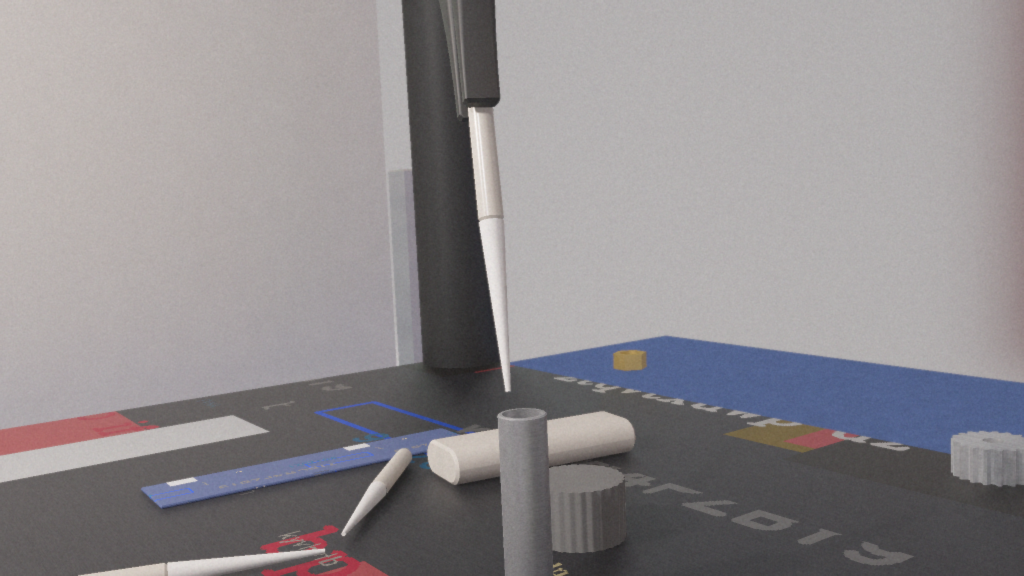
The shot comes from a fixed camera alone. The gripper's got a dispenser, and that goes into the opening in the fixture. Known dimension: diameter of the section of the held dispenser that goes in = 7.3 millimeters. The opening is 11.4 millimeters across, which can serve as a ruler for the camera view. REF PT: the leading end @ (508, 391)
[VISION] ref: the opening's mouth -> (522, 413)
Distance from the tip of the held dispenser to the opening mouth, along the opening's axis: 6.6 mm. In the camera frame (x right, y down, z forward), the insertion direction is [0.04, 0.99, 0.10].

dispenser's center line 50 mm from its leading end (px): (491, 219)
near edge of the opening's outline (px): (522, 418)
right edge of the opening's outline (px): (542, 412)
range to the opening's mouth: 27.7 cm
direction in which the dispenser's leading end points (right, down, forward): [0.10, 0.98, -0.20]
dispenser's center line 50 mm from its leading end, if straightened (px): (500, 211)
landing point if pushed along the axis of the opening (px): (509, 414)
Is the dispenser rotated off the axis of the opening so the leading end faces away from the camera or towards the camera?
towards
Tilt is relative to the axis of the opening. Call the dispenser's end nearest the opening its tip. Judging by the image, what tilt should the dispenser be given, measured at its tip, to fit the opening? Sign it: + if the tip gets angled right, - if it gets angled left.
-3°
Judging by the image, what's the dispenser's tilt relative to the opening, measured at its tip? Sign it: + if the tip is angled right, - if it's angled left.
3°
